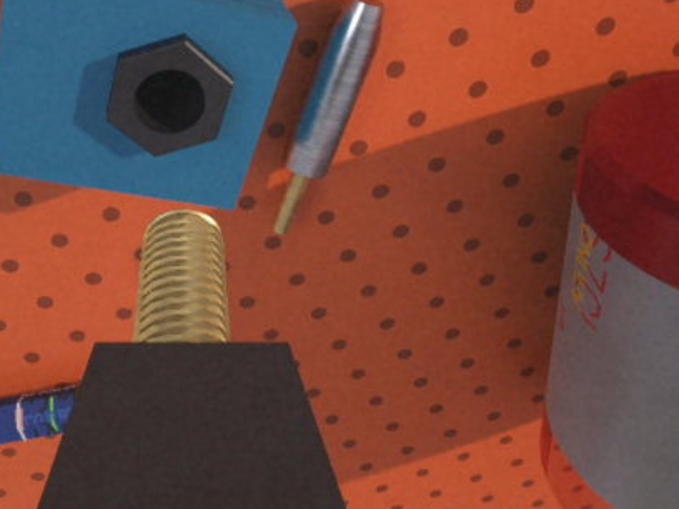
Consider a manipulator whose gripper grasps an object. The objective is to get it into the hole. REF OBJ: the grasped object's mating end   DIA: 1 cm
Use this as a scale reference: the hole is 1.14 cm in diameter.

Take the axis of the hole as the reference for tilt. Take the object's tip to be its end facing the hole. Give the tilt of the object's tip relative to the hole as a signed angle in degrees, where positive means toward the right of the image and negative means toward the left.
+4.6°

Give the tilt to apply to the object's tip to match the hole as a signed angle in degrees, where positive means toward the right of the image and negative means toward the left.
-4.6°

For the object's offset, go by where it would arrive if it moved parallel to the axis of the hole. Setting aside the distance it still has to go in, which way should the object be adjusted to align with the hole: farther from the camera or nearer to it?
Nearer
